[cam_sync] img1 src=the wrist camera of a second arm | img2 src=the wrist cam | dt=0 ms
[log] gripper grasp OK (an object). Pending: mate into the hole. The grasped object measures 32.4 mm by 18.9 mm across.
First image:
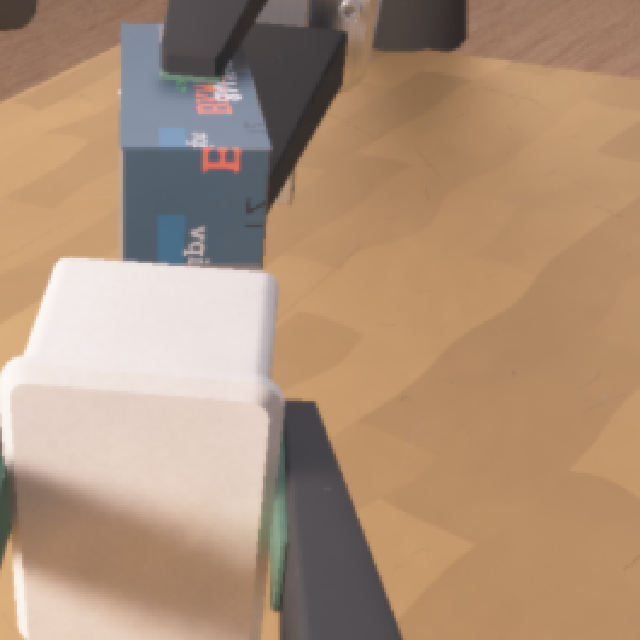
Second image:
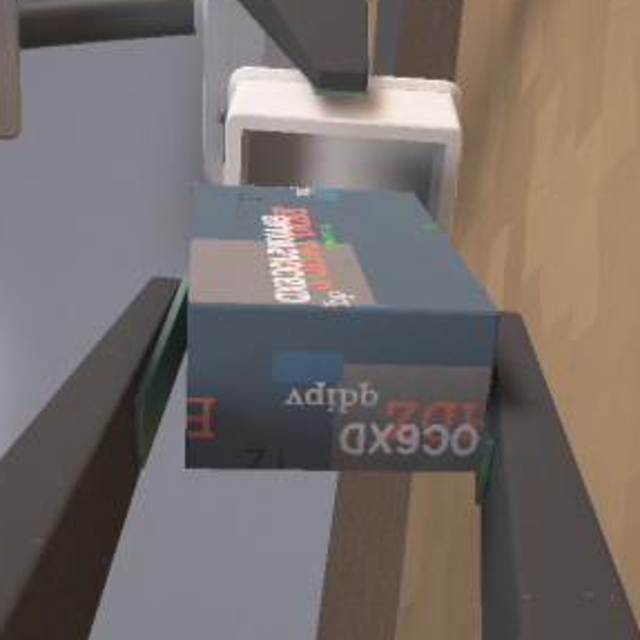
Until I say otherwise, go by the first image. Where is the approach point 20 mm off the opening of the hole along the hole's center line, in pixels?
(180, 309)

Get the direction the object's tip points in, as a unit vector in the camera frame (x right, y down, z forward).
[0.01, 0.55, -0.83]

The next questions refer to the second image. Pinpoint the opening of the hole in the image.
(339, 193)

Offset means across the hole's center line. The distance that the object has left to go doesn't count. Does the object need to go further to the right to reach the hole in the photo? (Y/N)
Y

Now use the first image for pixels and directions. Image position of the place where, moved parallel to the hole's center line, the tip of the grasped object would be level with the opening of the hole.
(173, 364)

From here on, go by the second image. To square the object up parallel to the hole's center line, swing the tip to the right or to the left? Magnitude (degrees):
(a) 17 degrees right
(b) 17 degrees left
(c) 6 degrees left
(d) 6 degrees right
d

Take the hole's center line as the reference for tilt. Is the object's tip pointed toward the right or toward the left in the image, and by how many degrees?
Toward the left, 6°

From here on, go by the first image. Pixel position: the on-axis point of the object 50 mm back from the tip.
(177, 134)

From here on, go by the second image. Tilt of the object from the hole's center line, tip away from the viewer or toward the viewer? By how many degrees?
away, 8 degrees

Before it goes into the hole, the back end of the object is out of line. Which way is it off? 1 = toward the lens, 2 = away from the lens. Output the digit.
1

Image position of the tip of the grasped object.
(301, 248)

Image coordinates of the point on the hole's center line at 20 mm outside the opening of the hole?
(338, 240)

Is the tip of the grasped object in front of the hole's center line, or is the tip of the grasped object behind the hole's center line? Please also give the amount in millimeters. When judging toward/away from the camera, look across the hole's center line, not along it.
behind, 1 mm

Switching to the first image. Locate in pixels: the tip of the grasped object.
(191, 267)

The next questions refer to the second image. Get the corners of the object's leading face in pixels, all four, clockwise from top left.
(194, 183), (412, 191), (401, 310), (192, 304)

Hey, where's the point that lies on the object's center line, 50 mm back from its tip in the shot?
(334, 370)

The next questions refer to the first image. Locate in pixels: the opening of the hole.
(163, 400)

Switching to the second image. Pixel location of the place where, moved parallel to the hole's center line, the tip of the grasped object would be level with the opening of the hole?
(306, 197)

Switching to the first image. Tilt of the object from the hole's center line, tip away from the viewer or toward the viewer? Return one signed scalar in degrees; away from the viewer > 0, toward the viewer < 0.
-7

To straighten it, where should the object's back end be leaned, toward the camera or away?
It should be leaned toward the camera.
